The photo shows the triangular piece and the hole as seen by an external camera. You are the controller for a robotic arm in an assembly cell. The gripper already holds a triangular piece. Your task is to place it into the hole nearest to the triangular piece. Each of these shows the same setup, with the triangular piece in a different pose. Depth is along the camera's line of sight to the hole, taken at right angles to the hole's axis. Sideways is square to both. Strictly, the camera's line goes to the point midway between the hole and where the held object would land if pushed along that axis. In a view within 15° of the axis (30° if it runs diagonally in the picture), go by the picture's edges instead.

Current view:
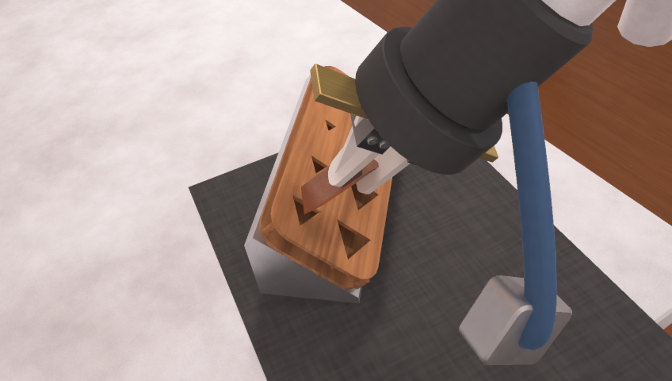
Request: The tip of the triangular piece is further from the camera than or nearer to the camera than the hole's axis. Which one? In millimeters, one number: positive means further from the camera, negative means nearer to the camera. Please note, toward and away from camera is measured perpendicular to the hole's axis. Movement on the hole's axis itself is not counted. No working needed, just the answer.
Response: 1.9
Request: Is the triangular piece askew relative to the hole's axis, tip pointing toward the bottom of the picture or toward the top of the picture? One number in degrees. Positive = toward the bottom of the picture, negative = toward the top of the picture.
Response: -4
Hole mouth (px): [305, 210]
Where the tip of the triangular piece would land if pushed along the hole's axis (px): [304, 206]
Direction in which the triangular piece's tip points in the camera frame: [-0.61, 0.42, 0.67]

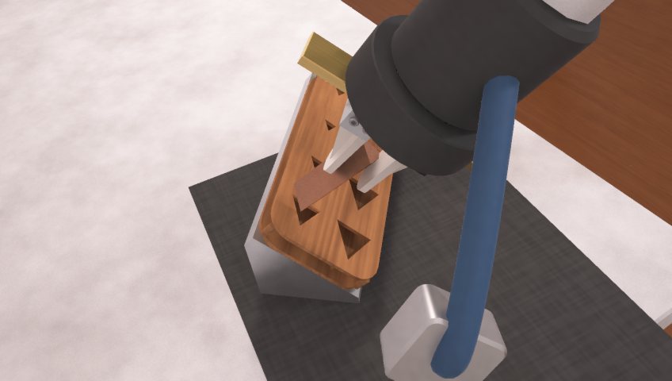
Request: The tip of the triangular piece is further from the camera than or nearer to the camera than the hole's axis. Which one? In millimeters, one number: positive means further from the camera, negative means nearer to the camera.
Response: -10.0
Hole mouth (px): [305, 210]
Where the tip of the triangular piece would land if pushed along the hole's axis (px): [290, 210]
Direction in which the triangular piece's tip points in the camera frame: [-0.70, 0.48, 0.53]

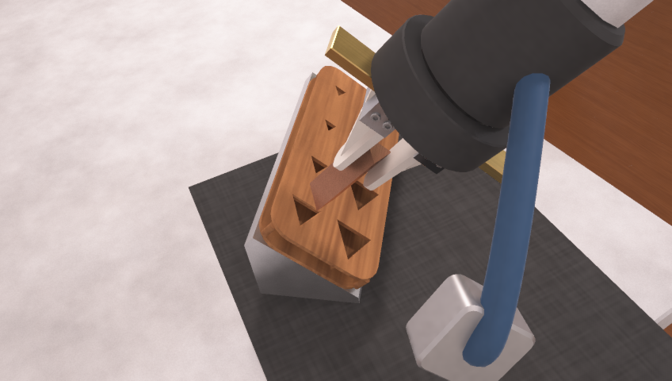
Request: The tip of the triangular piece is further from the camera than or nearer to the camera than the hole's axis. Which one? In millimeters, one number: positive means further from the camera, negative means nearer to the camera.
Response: 0.0
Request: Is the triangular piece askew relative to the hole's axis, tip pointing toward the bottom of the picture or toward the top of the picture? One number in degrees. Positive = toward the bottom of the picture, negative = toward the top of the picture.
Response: 0
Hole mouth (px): [305, 210]
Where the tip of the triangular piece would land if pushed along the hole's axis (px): [305, 210]
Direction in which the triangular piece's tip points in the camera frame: [-0.58, 0.48, 0.66]

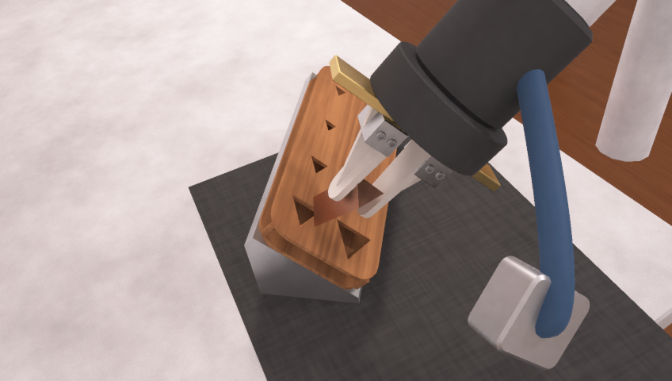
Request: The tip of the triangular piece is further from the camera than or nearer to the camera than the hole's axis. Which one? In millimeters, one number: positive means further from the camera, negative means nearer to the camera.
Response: 3.9
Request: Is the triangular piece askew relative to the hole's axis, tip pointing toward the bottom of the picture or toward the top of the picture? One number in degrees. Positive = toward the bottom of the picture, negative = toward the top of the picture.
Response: -7
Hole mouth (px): [305, 210]
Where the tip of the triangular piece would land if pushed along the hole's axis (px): [315, 217]
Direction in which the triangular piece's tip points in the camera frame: [-0.46, 0.24, 0.85]

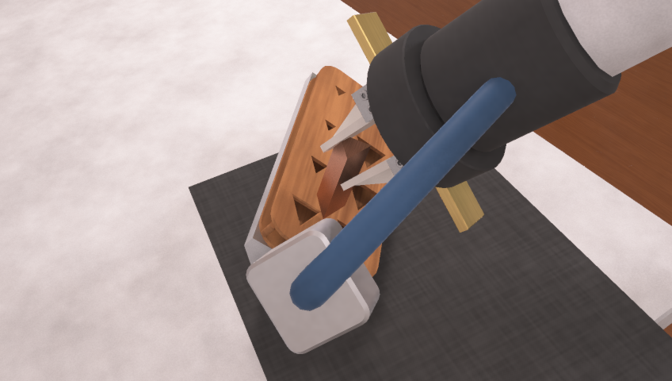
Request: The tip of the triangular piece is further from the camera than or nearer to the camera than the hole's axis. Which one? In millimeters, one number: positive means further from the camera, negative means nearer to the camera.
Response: 3.8
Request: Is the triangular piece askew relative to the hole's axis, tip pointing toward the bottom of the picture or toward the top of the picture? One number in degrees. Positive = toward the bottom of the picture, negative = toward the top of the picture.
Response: 18
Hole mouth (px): [305, 210]
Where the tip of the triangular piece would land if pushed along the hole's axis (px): [315, 216]
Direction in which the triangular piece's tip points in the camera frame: [-0.25, 0.62, 0.75]

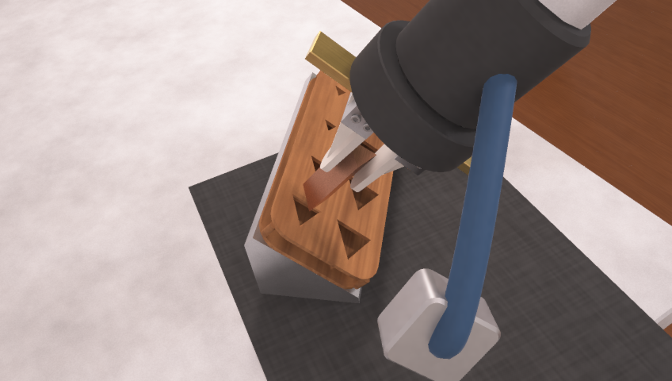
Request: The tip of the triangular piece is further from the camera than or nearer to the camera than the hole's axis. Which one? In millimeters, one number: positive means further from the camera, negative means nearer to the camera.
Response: 6.1
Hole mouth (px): [305, 210]
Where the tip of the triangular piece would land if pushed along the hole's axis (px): [307, 203]
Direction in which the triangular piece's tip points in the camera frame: [-0.51, 0.46, 0.73]

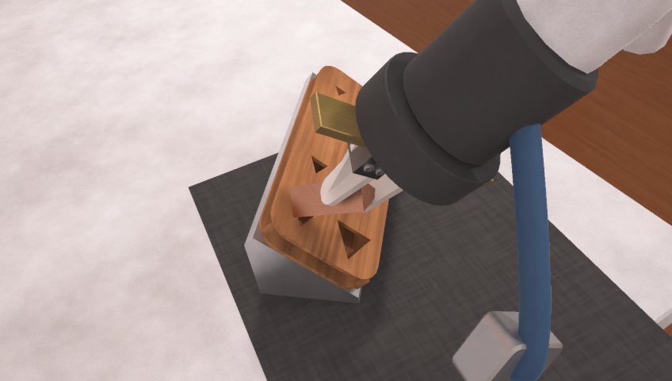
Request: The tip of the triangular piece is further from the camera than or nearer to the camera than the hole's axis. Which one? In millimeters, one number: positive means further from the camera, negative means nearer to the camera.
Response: -3.9
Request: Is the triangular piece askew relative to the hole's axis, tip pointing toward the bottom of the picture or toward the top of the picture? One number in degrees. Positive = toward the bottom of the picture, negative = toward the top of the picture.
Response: -24
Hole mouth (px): [305, 210]
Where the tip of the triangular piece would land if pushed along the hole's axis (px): [293, 204]
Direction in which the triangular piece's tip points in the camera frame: [-0.75, 0.09, 0.66]

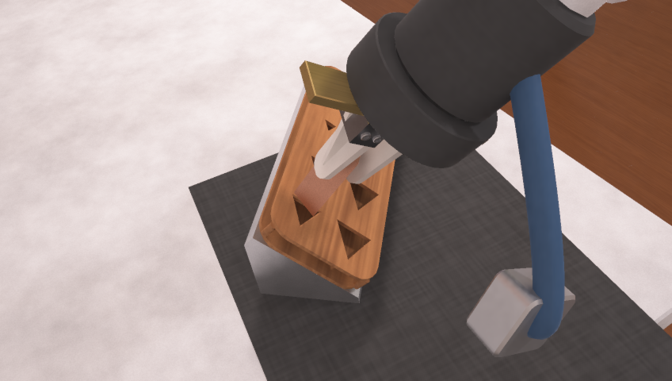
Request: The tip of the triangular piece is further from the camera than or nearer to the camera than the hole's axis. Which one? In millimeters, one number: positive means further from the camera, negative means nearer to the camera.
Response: -3.8
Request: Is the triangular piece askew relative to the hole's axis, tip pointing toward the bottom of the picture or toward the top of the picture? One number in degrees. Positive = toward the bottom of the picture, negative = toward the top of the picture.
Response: 7
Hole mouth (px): [305, 210]
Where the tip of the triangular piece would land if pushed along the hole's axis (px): [298, 210]
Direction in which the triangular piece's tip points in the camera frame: [-0.46, 0.53, 0.71]
